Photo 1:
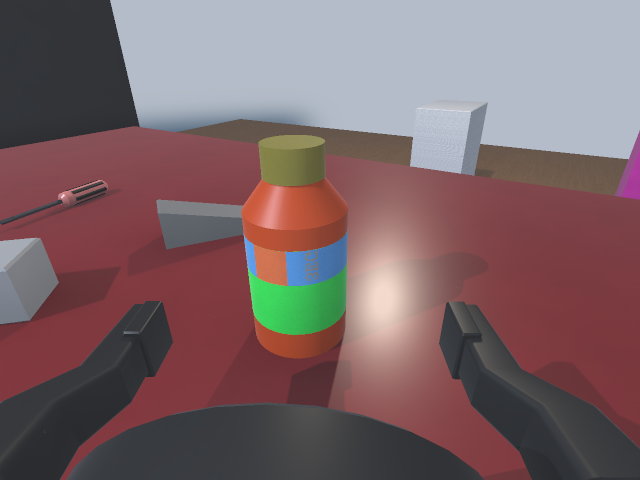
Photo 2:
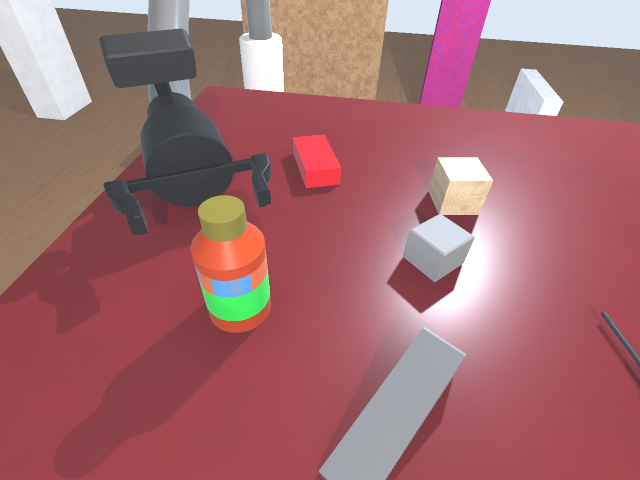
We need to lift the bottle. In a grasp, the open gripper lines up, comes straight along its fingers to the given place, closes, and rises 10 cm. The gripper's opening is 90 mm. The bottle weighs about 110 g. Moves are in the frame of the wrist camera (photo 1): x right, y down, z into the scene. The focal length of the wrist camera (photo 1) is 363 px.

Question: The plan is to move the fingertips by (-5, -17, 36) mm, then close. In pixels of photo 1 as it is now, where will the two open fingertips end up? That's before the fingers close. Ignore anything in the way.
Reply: (191, 263) and (401, 263)

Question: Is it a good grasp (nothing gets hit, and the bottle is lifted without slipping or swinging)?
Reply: No.
